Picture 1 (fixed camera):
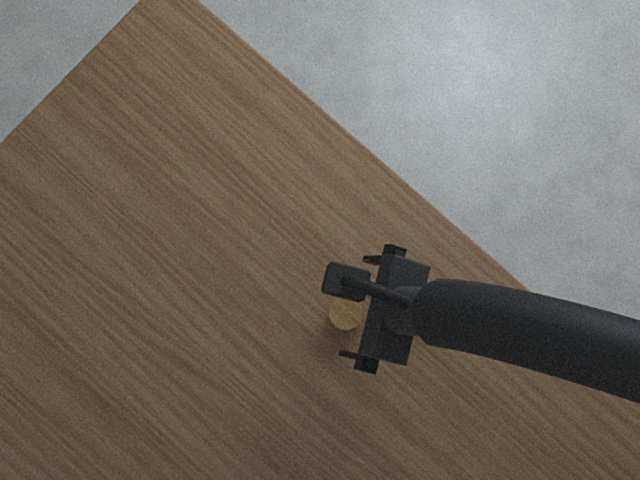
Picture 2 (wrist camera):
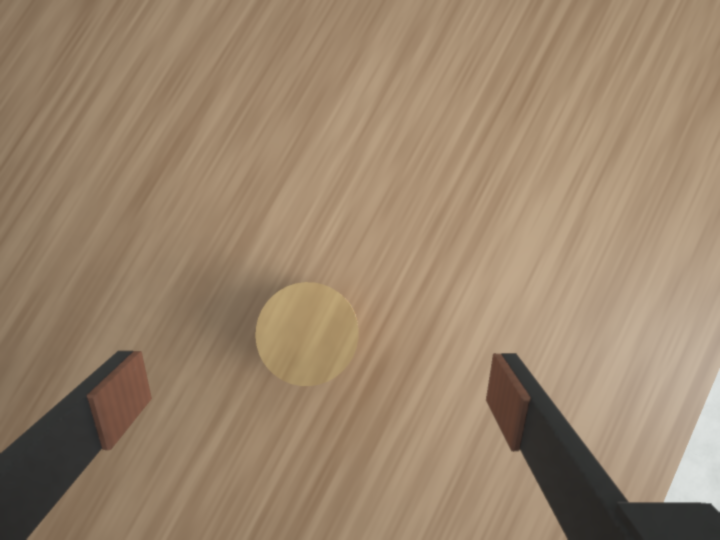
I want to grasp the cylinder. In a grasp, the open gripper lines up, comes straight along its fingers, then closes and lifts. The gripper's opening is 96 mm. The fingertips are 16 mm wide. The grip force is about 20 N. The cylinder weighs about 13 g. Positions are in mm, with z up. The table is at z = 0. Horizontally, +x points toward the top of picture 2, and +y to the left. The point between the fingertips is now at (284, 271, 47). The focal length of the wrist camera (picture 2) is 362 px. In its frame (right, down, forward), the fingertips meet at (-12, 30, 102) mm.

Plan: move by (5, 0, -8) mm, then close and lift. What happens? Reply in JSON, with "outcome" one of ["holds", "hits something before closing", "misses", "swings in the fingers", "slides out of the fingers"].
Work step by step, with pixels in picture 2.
Open fingertips: (163, 354) and (478, 356)
Their height above the table: 39 mm
Way in: clear.
Between the pads: nothing. They close 16 mm short of it.
Answer: {"outcome": "misses"}

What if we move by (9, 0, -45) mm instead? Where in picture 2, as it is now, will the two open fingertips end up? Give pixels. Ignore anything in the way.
(212, 330) and (447, 331)

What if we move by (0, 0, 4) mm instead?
(138, 378) and (494, 380)
